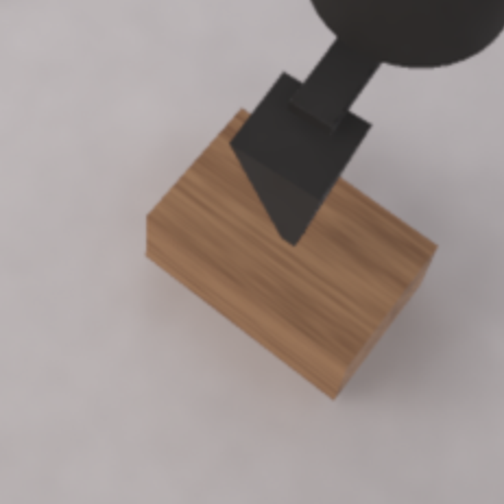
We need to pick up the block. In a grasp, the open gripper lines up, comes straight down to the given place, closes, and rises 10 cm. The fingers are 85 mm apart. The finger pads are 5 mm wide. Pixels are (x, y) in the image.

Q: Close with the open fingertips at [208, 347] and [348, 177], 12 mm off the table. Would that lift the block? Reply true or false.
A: true
